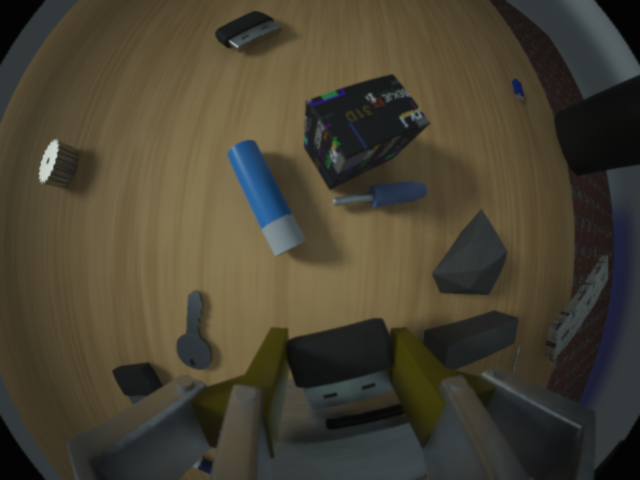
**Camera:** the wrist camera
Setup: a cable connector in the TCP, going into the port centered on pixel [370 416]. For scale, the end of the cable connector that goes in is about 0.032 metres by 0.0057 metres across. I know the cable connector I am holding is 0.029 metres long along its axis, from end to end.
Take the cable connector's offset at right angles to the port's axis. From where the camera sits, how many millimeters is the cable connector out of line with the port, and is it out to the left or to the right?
6.9 mm, to the left
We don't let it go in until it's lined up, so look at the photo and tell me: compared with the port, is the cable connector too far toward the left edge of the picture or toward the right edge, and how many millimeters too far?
Toward the left edge, 6.9 mm
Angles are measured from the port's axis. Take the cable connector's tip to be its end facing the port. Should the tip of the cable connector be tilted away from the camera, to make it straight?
Yes
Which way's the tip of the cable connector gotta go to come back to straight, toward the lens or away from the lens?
Away
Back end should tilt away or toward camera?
toward
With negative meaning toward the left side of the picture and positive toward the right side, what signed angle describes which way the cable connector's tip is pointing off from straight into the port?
+8°
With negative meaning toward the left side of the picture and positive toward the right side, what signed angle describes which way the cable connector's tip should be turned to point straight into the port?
-8°
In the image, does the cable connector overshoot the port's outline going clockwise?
Yes.
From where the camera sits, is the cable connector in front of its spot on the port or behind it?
behind
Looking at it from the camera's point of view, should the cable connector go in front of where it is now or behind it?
front
